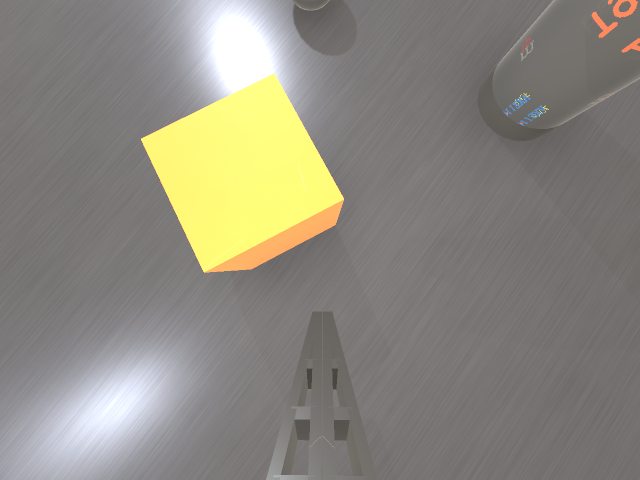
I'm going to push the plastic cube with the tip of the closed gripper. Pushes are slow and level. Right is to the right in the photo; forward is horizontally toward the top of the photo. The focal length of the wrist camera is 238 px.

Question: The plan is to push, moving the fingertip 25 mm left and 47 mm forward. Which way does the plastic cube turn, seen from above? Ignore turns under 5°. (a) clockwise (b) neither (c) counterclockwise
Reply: b

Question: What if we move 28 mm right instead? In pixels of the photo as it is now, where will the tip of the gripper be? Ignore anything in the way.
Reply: (385, 320)

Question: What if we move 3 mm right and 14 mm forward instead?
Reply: (329, 289)

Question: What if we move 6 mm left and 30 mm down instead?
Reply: (311, 308)

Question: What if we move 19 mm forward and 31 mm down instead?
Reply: (322, 274)

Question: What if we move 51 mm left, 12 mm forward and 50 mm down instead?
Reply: (246, 284)

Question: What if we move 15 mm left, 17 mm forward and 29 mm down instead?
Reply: (296, 278)

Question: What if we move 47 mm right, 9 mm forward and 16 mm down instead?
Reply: (412, 295)
